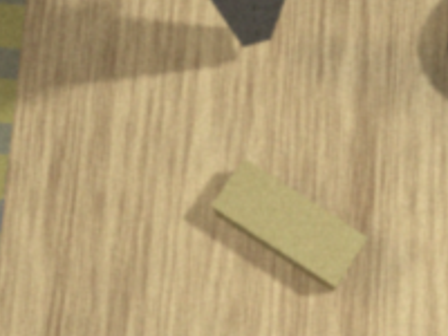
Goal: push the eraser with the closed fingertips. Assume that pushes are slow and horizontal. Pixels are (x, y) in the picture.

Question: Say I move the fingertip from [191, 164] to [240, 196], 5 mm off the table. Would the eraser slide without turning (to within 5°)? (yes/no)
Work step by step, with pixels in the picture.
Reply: In the picture, it goes mostly right.
The center of mass is at [289, 226].
The push's line passes through the center of mass.
Pushing right, through the center of mass, slides it with almost no turn.
Answer: yes
